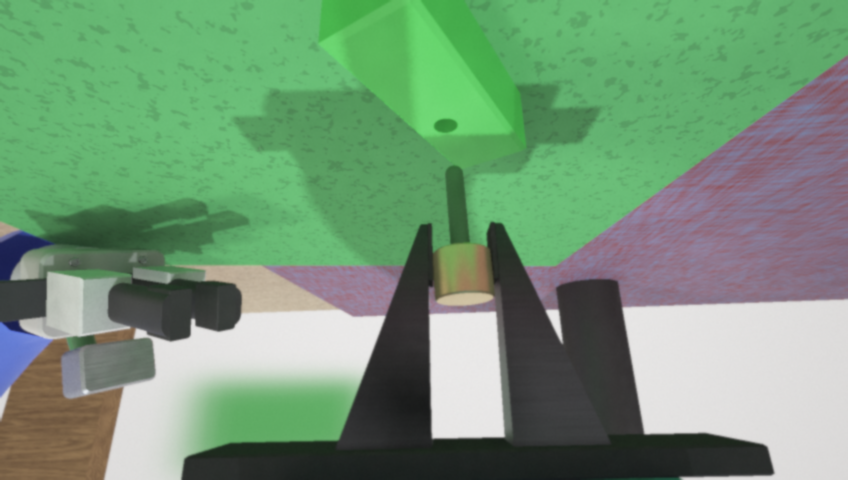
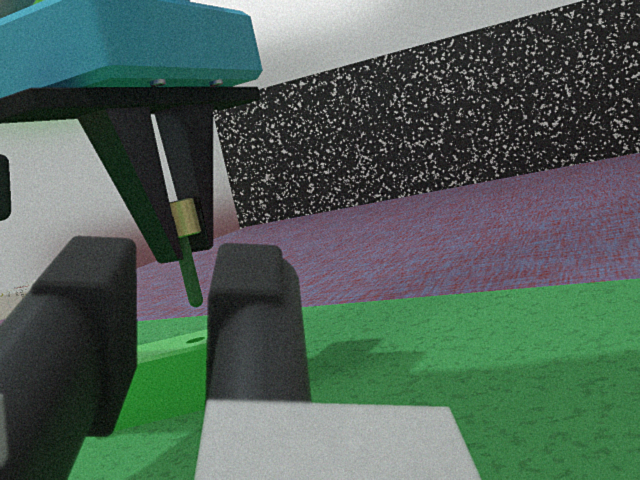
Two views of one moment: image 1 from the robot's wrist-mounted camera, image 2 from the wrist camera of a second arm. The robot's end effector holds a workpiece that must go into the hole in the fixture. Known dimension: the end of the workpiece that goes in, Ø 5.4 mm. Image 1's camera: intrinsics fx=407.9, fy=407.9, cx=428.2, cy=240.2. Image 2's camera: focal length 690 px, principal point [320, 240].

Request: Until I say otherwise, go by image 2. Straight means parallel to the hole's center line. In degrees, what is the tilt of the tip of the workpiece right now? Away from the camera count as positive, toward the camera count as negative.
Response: -3°
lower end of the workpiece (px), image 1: [453, 166]
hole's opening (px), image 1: [445, 125]
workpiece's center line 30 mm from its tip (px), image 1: [461, 264]
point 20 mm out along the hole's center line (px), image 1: [448, 186]
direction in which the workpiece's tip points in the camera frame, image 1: [-0.05, -0.93, 0.35]
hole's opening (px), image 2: [195, 340]
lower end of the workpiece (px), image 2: [197, 307]
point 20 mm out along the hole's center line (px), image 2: [182, 288]
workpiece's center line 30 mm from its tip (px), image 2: [177, 227]
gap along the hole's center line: 12 mm
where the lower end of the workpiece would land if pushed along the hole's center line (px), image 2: [205, 337]
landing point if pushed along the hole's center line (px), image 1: [451, 131]
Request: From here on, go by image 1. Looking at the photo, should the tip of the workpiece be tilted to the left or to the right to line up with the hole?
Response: To the right.
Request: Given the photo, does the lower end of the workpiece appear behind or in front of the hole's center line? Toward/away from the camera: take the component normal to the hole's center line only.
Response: behind
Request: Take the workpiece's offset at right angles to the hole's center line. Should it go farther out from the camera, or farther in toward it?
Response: Farther in toward the camera, 3 mm.
